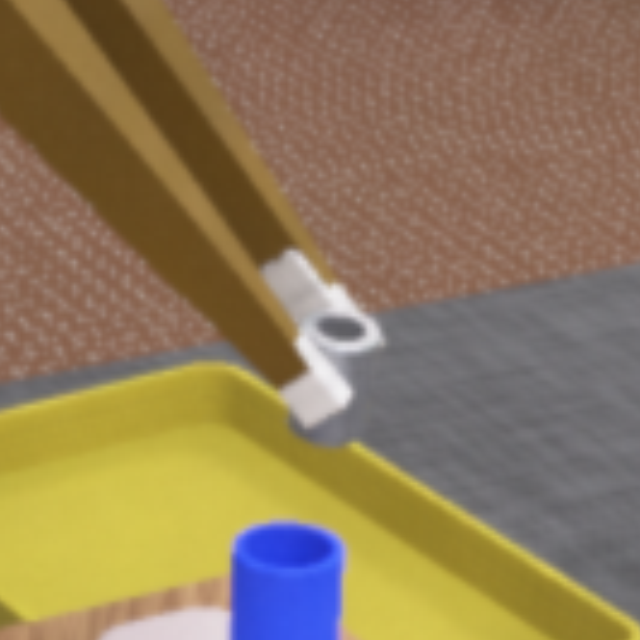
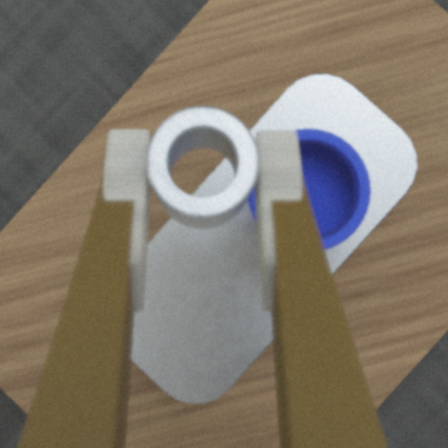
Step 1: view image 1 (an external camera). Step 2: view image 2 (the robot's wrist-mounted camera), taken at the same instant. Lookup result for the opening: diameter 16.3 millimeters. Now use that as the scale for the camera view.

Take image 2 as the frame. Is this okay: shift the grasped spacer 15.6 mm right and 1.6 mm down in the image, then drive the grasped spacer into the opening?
No. Tilt the grasped spacer's back end 5° left and 7° down in the image, pivoting on its leading end. Then make that move, and guide it straight in.
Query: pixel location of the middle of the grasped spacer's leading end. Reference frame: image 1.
[326, 425]
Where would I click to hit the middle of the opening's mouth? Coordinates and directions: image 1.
[288, 546]
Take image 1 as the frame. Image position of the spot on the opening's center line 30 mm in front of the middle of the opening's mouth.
[295, 393]
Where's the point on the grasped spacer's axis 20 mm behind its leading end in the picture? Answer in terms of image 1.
[341, 330]
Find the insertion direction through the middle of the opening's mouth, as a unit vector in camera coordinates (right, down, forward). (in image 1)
[-0.06, 0.90, 0.43]
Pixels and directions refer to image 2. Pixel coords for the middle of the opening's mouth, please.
[308, 189]
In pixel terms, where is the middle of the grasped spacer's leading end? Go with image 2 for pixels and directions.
[202, 180]
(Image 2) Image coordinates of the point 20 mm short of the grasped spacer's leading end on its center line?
[202, 161]
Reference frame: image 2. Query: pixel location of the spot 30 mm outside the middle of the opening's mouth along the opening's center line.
[313, 192]
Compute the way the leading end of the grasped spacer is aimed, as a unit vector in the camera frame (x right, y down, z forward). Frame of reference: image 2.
[0.00, 0.18, 0.98]
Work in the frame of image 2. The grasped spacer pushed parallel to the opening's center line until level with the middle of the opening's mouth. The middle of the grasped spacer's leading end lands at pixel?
[211, 179]
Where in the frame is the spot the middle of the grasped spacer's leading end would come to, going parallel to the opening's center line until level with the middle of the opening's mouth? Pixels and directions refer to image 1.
[322, 511]
